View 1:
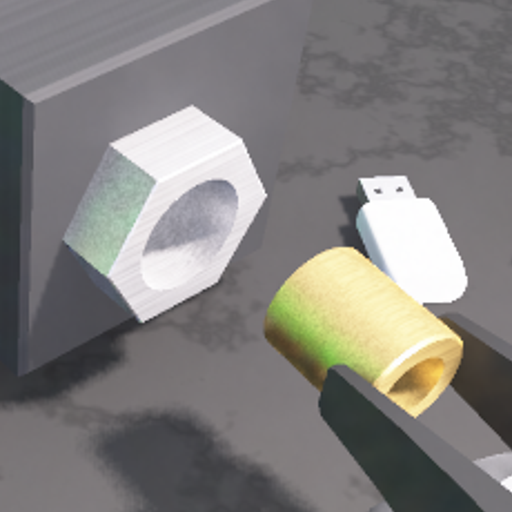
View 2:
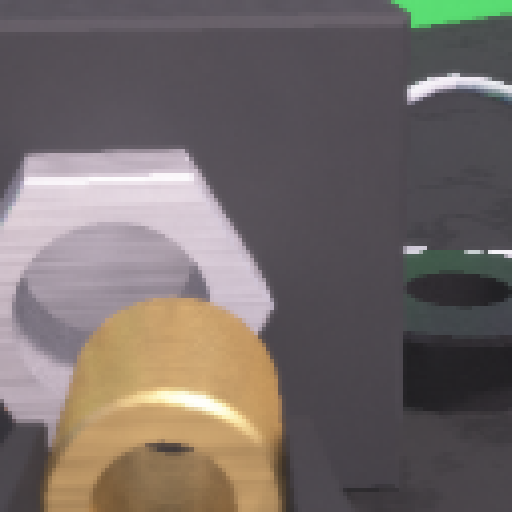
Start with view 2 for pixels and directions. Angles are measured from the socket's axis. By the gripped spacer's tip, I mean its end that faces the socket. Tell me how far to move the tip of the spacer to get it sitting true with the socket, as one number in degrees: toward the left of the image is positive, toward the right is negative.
5.9°
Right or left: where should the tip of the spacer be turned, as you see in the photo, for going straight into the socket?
left
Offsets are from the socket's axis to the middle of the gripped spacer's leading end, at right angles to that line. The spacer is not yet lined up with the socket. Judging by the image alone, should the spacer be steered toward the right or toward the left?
Toward the left
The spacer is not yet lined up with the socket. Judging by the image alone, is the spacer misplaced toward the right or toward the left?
Toward the right
